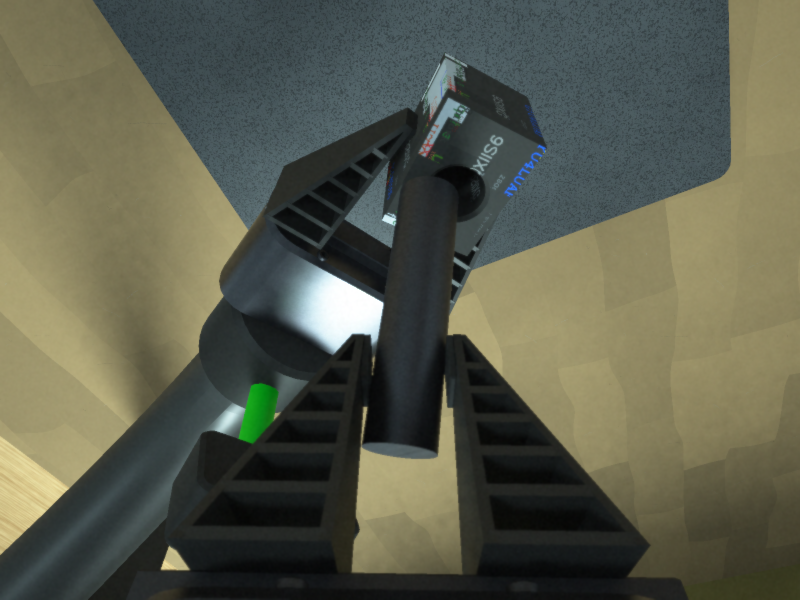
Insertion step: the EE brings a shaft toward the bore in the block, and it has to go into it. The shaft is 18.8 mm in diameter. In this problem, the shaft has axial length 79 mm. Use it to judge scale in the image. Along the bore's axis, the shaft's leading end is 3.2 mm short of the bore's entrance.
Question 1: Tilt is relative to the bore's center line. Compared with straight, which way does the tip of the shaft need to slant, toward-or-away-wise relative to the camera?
Away from the camera
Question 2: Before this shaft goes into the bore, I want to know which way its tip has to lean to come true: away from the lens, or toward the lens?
Away from the lens
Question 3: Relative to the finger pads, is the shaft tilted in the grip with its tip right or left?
Right
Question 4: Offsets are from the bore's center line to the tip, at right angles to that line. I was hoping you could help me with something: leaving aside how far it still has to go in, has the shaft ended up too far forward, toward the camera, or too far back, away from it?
forward
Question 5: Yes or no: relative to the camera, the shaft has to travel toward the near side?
No
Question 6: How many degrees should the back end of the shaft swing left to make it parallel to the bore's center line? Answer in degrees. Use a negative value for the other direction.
-6
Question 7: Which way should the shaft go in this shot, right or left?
It should go right.
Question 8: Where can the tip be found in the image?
[429, 196]
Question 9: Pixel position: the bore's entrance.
[456, 194]
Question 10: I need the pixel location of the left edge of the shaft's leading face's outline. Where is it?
[400, 195]
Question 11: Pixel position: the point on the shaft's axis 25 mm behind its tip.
[421, 262]
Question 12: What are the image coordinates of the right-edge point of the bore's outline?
[485, 192]
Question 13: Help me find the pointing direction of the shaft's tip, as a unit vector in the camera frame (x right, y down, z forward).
[0.12, -0.89, 0.45]
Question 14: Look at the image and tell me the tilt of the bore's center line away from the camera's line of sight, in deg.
32
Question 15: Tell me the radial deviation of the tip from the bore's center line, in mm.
9
